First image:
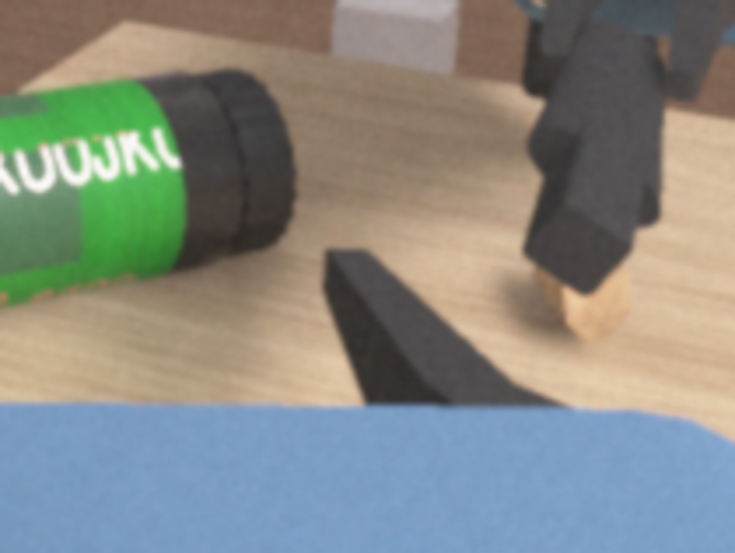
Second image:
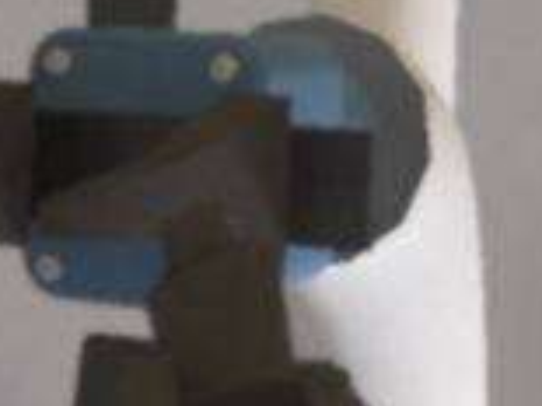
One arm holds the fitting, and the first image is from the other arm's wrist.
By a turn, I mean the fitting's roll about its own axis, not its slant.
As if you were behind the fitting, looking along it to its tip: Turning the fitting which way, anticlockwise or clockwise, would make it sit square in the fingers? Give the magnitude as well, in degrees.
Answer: clockwise, 30°

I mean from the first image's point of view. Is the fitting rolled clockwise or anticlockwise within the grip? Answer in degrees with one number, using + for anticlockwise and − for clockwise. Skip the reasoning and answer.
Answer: -30

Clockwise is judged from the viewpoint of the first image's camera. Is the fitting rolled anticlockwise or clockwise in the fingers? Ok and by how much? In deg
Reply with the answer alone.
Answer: clockwise, 30°

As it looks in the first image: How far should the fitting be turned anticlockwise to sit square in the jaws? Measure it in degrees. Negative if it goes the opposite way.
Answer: 30
